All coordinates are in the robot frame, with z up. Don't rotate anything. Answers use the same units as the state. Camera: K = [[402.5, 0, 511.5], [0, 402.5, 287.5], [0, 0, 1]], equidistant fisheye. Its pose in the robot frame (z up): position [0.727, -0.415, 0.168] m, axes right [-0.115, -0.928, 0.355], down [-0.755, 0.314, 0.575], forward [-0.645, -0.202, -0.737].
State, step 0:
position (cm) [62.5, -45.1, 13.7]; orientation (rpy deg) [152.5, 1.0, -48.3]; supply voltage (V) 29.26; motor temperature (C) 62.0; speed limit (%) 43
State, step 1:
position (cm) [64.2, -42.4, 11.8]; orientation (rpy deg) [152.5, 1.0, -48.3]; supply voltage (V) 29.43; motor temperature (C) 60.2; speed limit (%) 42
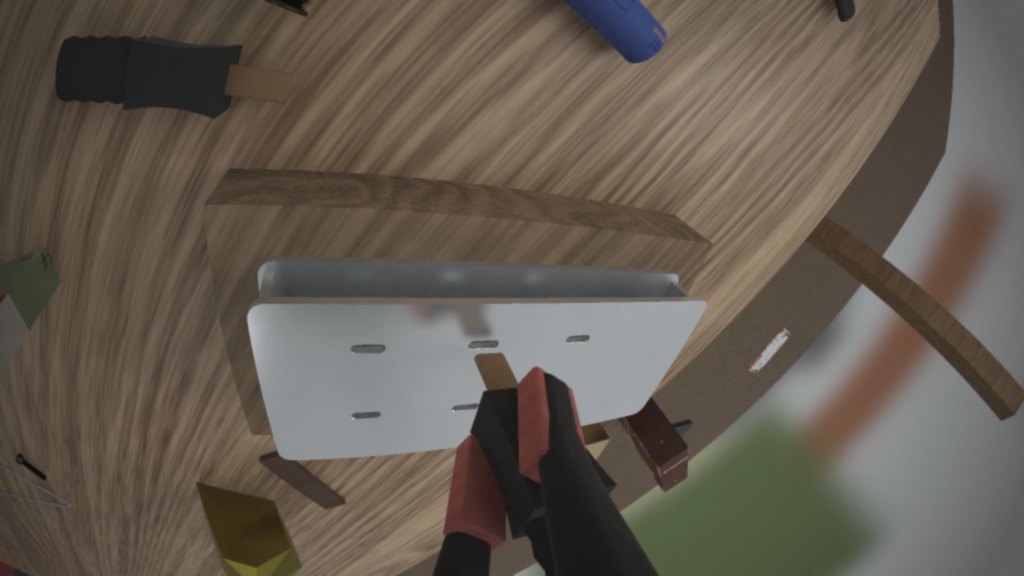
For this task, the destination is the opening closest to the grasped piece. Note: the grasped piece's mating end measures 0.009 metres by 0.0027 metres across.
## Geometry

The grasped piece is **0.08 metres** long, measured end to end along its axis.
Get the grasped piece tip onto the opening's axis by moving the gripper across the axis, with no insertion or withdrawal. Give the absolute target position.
[64.2, -42.4, 11.8]
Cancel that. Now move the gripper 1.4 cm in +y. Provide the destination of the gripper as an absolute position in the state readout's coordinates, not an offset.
[64.2, -41.0, 11.8]
